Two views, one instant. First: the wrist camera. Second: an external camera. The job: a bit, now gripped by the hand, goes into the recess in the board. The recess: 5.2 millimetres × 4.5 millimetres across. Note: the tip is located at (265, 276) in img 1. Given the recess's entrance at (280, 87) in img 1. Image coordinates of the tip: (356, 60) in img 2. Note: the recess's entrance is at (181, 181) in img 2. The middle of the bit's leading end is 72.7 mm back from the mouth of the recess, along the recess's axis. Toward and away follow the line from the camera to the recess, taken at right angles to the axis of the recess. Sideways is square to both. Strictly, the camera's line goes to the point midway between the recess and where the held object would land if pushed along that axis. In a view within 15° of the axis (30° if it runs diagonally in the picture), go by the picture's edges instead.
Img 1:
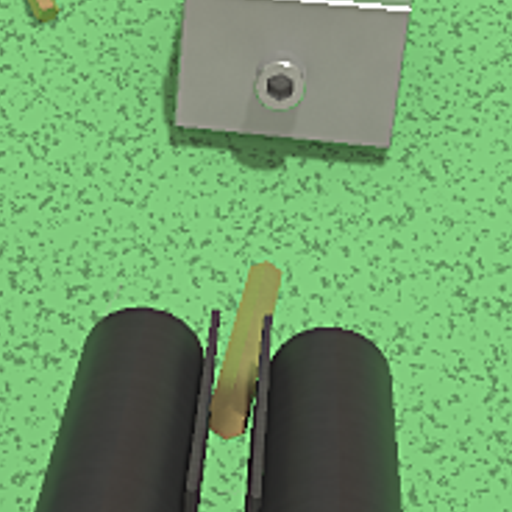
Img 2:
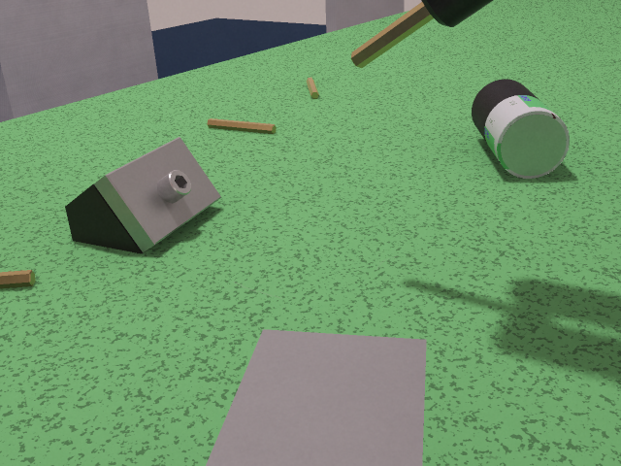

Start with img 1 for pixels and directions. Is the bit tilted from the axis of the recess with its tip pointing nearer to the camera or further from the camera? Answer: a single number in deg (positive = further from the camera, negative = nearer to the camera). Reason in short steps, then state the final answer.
If it were straight, the bit would be seen about 26° from end-on
It's seen about 26° from end-on
Its back end leans 26 - 26 = 0°
Final answer: 0
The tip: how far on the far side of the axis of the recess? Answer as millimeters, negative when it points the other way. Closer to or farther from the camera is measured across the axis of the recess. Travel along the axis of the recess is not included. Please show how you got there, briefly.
Img 1: tip at (265, 276), recess at (280, 87)
Img 2: tip at (356, 60), recess at (181, 181)
Let g be the gap along the axis, d the offset away from img 1's camera, and s the offset to the right in img 1
s ≈ 0.1 mm
In img 1 it looks 23.9 mm out along the axis: 0.32 g + 0.95 d = 23.9
In img 2 it looks 54.3 mm out along the axis: 0.75 g - 0.01 d + 0.67 s = 54.3
Solving: g = 72.3 mm, d = 0.8 mm
Final answer: +0.8
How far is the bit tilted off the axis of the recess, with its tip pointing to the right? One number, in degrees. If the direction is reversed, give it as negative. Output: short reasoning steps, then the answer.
Tip at (265, 276)
30 mm back along its center line: (234, 392)
If it were straight, that would be at (256, 395)
The difference has a component of 21.4 px to the left
At about 9.09 px/mm, that's 21.4 / 9.09 = 2.4 mm
Its back end leans asin(2.4 / 30) = 5° that way, so its tip points to the right
Final answer: +5
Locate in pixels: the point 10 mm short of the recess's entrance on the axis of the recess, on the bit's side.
(278, 106)
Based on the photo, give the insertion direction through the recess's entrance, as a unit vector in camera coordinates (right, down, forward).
[0.08, -0.45, 0.89]
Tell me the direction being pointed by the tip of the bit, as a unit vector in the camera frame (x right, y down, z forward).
[0.16, -0.44, 0.88]
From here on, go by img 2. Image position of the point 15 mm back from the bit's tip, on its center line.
(401, 28)
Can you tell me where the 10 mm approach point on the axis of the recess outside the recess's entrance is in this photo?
(200, 167)
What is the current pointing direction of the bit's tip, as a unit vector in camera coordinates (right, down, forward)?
[-0.69, 0.36, 0.63]
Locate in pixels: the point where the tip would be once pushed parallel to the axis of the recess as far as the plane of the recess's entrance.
(182, 183)
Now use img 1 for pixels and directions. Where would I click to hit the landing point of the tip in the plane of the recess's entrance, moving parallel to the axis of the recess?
(280, 91)
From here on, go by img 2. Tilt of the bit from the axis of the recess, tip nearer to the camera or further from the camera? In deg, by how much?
4° further
